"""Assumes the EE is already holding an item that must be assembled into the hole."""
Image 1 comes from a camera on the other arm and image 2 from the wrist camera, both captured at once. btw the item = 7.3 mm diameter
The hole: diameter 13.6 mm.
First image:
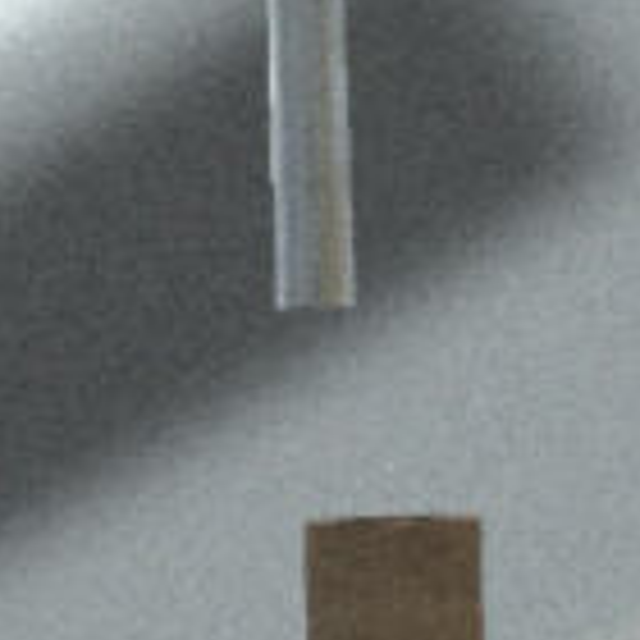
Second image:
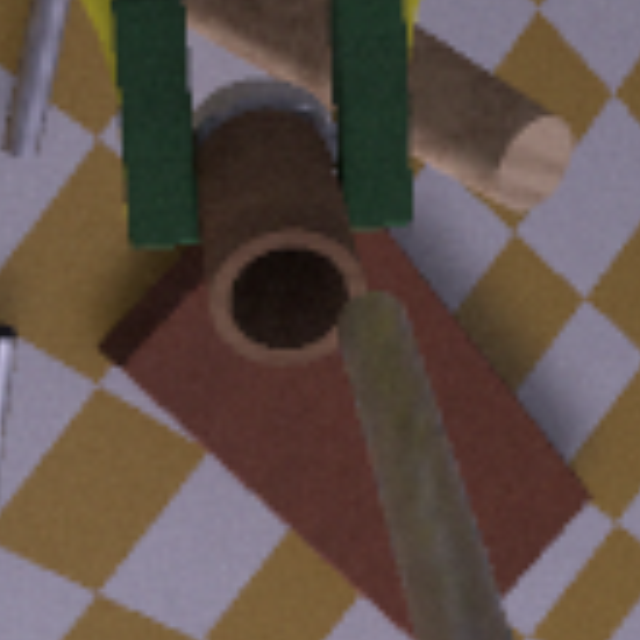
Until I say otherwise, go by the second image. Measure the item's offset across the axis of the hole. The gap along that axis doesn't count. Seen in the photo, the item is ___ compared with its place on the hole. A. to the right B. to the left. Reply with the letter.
A

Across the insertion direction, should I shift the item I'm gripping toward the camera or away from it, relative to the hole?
I should shift it away from the camera.

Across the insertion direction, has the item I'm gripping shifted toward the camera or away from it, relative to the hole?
It has shifted toward the camera.

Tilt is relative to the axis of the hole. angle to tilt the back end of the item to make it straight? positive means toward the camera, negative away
-4°

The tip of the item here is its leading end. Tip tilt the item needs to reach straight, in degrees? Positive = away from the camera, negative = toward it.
-4°

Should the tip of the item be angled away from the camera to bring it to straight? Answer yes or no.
no
